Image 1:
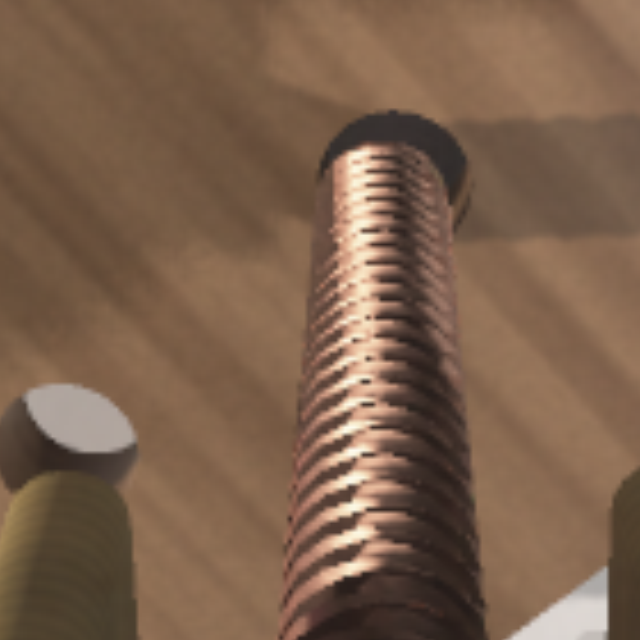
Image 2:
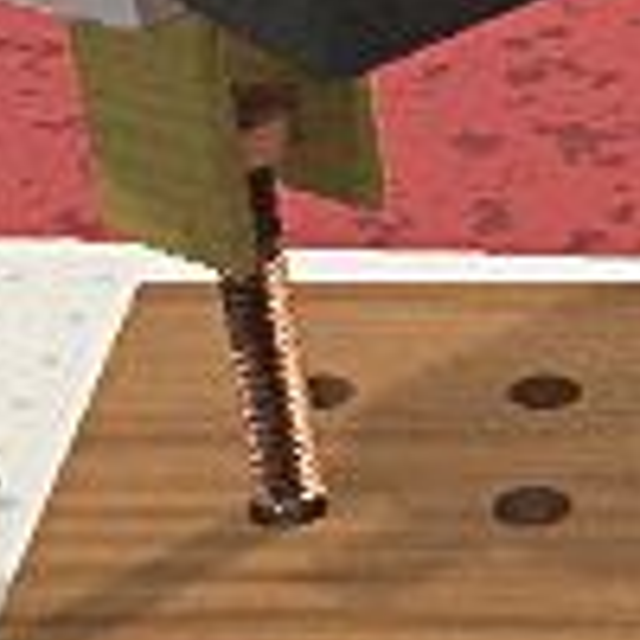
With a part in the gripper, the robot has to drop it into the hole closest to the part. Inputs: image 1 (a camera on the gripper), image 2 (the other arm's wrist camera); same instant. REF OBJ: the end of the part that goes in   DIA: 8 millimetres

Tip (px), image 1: [382, 197]
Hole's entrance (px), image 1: [394, 184]
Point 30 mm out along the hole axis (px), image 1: [368, 558]
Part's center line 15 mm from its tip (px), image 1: [382, 371]
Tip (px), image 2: [289, 494]
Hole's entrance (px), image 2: [286, 508]
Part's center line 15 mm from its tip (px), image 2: [270, 376]
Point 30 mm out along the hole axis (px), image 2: [271, 269]
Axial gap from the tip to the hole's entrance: 0.0014 m
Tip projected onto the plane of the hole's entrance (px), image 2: [290, 505]
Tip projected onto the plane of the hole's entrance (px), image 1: [383, 186]
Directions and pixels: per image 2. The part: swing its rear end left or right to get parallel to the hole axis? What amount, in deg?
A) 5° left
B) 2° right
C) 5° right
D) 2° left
C
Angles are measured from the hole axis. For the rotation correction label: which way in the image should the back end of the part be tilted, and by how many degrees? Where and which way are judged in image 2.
Right, 5°
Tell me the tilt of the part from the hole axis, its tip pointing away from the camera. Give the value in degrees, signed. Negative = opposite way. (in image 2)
-2
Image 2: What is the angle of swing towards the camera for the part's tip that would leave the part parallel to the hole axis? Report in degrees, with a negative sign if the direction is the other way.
-2
